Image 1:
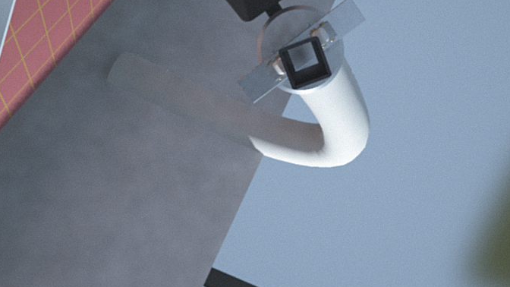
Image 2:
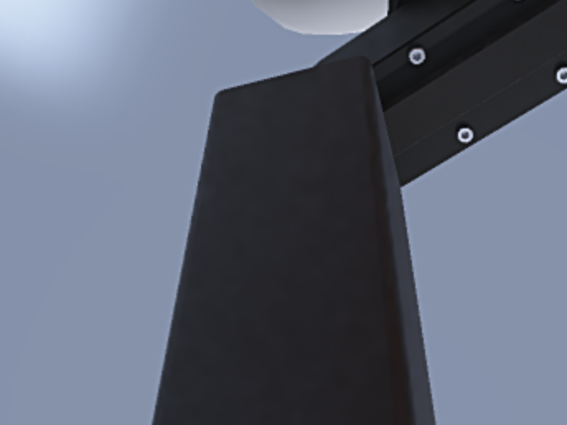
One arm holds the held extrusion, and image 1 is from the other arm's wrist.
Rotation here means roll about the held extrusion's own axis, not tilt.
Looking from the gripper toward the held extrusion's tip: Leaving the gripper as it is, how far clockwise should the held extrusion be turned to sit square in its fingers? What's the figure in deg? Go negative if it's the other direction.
16
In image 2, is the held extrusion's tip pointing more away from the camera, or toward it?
Away
